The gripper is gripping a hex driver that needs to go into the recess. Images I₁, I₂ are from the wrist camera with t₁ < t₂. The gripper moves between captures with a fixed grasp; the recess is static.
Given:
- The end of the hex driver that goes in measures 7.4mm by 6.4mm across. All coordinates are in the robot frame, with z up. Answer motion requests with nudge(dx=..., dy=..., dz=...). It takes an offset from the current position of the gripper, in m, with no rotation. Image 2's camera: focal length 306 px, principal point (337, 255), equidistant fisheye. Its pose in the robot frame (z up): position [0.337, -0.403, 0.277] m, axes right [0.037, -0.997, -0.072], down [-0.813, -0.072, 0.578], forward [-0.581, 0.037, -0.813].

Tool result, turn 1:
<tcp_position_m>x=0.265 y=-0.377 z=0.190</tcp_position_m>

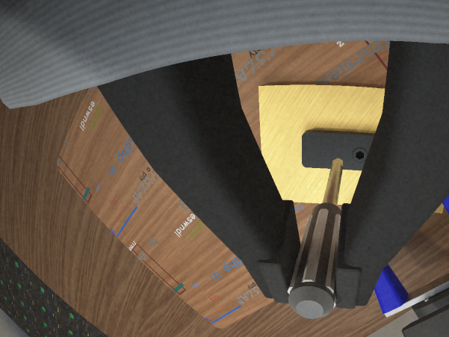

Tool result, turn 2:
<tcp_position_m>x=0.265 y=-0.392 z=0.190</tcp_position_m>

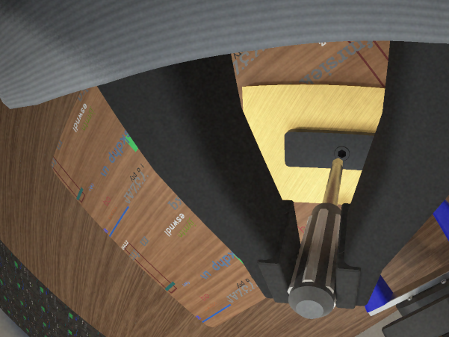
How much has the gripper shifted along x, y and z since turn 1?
x=0.000 y=-0.015 z=0.000
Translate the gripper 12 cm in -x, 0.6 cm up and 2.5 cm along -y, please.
nudge(dx=-0.120, dy=-0.025, dz=0.006)
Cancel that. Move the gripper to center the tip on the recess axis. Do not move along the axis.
nudge(dx=-0.011, dy=0.001, dz=0.000)
